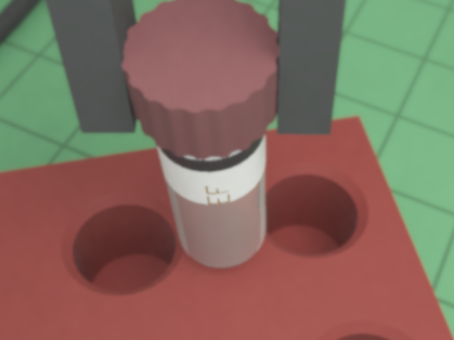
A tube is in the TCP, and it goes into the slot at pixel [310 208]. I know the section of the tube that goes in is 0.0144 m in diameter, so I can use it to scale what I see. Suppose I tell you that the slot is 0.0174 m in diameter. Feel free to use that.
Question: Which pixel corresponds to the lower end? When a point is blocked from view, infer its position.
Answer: (222, 231)

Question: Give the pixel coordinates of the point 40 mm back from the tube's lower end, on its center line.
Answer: (202, 64)

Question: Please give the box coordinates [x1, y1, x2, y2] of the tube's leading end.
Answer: [183, 198, 260, 265]

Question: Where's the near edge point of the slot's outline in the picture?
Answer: (308, 250)

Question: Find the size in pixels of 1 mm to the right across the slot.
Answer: 5.7

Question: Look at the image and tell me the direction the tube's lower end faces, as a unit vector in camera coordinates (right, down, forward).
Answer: [0.01, 0.48, 0.88]

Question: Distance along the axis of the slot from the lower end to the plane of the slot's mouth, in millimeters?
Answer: 2.0 mm

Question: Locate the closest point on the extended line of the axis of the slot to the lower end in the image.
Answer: (311, 201)

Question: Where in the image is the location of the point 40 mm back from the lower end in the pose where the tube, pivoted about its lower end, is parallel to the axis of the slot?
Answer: (220, 47)

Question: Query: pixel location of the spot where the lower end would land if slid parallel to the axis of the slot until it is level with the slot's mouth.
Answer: (222, 237)

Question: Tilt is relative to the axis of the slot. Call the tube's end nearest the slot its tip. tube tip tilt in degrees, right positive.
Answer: 3

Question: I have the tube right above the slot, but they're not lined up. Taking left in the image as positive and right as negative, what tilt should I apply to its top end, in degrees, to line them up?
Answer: -3°

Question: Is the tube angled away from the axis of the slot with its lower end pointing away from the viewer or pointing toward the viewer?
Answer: away

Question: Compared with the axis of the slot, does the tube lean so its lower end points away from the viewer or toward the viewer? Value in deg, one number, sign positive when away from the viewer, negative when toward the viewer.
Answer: 4

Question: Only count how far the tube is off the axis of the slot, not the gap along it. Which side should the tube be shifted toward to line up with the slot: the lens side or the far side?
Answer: the far side

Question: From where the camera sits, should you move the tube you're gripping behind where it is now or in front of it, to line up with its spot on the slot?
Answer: Behind
